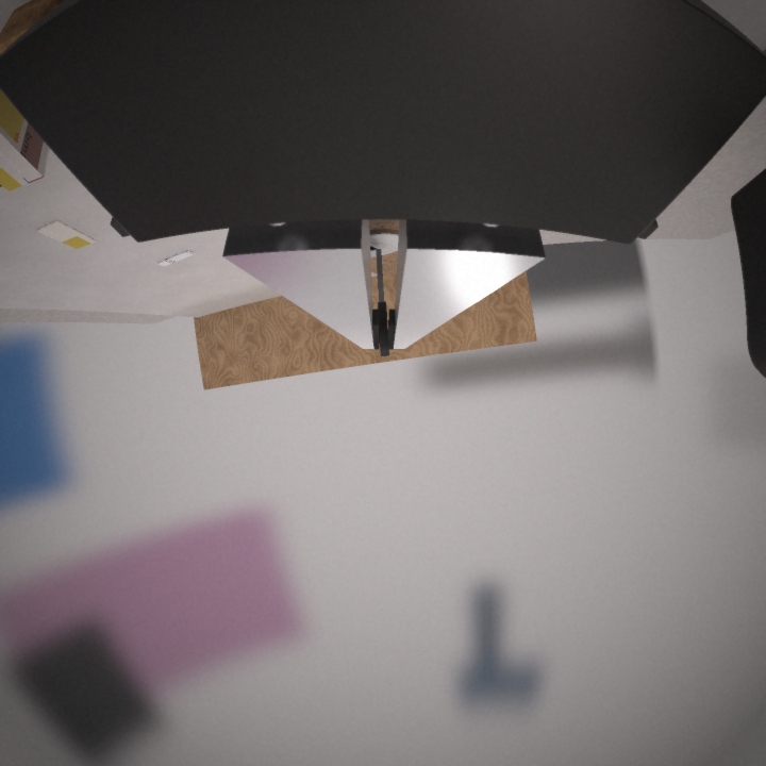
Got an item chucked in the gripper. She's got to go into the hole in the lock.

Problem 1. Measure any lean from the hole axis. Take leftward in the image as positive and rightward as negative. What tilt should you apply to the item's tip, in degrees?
5°
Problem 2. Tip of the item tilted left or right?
Right
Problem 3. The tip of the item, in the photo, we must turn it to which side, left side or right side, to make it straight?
left
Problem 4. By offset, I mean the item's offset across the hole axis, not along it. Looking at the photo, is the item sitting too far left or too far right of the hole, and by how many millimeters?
Too far right, 3 mm
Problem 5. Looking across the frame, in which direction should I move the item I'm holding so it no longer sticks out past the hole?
To the left.
